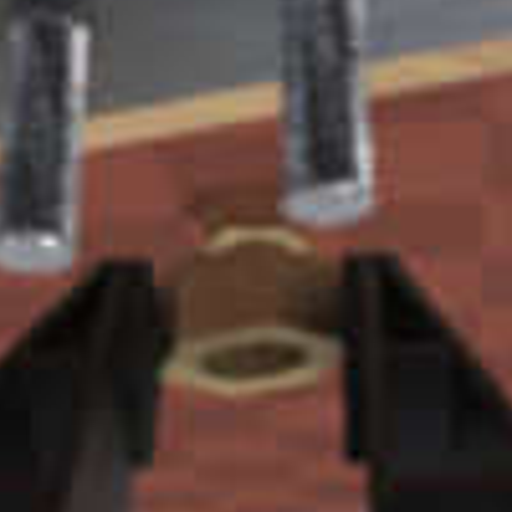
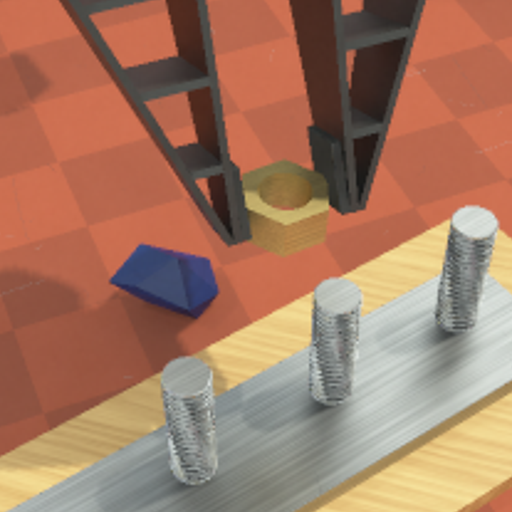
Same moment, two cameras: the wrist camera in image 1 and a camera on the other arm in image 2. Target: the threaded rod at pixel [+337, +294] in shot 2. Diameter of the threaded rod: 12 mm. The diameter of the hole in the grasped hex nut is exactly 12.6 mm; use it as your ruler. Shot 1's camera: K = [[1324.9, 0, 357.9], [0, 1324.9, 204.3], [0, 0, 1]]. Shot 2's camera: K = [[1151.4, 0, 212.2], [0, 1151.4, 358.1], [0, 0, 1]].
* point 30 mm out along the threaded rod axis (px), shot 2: x=344, y=201
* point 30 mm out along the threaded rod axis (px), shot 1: x=337, y=431

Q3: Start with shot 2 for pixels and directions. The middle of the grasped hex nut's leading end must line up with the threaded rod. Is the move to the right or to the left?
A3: right

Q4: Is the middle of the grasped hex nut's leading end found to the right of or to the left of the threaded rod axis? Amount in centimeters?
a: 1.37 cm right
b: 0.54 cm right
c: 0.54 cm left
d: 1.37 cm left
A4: d
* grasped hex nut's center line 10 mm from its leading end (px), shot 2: x=285, y=191
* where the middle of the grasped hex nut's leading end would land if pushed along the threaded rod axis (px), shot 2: x=281, y=269
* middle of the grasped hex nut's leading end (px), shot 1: x=246, y=278
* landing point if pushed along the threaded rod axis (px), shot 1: x=245, y=164
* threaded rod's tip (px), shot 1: x=329, y=206
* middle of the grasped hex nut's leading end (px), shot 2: x=282, y=224
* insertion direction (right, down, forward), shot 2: [0.03, 0.63, 0.78]

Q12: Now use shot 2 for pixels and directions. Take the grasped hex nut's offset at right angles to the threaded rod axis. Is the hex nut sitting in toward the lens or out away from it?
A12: out

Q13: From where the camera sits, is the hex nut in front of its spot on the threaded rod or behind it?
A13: behind
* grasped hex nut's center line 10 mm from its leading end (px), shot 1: x=252, y=360
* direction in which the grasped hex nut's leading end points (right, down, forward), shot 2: [-0.03, 0.64, 0.76]

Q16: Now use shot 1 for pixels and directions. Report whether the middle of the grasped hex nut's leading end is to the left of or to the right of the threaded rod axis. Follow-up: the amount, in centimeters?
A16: left, 1.03 cm

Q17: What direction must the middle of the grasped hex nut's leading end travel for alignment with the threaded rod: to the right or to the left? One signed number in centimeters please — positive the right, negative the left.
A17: 1.03

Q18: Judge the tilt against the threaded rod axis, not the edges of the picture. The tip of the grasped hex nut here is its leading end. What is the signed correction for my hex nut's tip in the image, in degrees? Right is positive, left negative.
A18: 4°

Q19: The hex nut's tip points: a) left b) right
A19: a
